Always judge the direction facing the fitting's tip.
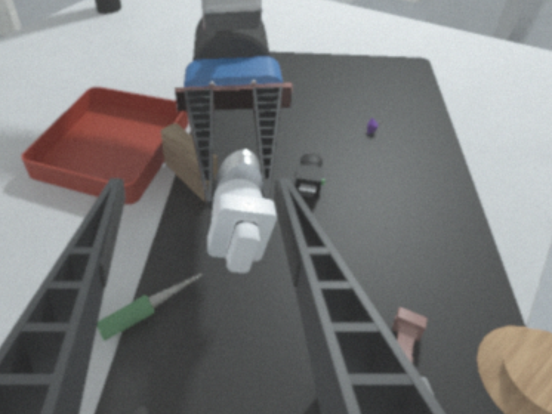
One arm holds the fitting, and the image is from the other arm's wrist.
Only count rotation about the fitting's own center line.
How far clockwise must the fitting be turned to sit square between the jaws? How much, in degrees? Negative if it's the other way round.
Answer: -14
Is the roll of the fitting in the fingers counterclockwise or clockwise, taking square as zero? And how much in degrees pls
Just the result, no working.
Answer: 14° clockwise
